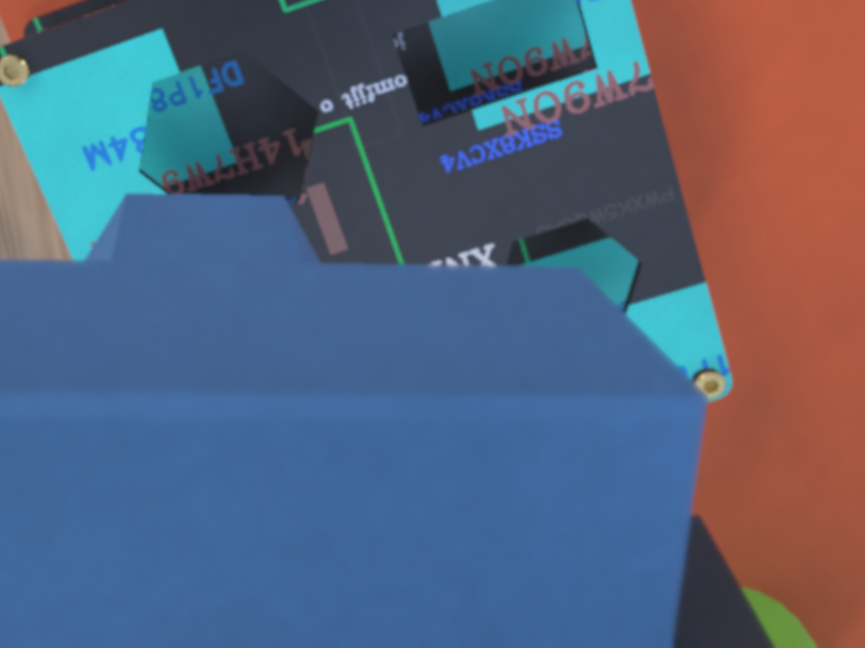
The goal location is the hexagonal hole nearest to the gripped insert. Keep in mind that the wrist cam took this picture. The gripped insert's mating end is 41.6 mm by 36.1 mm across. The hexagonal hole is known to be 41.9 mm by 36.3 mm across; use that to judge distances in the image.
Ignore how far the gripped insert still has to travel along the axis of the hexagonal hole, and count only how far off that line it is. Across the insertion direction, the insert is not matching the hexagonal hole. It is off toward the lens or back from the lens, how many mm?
Toward the lens, 1.6 mm.
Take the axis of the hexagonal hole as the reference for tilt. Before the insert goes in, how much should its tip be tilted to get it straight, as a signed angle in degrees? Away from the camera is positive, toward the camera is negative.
-4.0°
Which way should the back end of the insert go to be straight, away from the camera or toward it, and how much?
Away from the camera, 4.0 degrees.
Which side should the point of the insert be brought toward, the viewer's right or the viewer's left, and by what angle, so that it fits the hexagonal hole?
The viewer's right, 3.8°
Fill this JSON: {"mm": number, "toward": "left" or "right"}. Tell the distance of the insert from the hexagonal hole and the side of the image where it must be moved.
{"mm": 0.7, "toward": "right"}
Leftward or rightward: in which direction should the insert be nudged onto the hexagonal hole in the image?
Rightward
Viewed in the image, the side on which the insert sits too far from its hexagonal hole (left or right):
Left
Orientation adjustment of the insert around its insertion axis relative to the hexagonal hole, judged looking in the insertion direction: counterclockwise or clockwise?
counterclockwise
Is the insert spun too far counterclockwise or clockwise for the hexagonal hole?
Clockwise
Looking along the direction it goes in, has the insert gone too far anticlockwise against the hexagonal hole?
No
